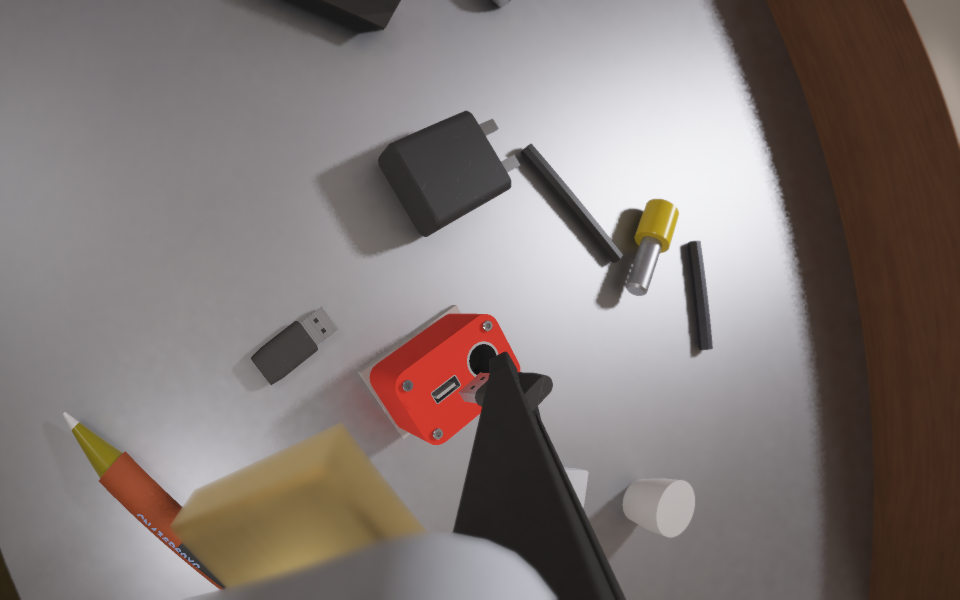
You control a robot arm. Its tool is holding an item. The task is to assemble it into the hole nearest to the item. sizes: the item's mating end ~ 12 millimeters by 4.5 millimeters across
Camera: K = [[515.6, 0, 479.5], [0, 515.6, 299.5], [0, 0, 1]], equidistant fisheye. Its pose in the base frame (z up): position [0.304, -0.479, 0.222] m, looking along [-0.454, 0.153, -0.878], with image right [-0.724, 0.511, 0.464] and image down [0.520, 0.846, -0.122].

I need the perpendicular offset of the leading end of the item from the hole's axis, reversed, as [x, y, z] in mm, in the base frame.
[2.5, 2.6, -0.3]
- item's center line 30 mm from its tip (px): [523, 391]
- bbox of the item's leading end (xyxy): [457, 372, 485, 401]
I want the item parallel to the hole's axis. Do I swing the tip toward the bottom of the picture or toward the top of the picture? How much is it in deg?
up, 5°
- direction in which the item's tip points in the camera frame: [-0.56, 0.08, 0.83]
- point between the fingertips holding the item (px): [513, 383]
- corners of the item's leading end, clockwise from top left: [457, 392], [480, 372], [485, 381], [464, 401]
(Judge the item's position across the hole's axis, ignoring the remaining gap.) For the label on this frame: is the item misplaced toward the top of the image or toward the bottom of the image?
Top
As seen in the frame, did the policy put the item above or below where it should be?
Above
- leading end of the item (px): [472, 386]
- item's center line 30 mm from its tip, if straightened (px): [520, 398]
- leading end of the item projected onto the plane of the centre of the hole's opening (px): [447, 380]
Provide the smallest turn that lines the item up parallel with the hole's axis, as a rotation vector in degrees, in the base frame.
[-2, 4, -1]
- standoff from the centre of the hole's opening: 19.3 mm
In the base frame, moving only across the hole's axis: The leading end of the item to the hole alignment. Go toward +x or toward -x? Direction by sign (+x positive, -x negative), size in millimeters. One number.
2.5
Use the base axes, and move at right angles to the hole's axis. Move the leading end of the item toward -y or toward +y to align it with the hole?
+y
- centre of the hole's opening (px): [446, 389]
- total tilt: 5°
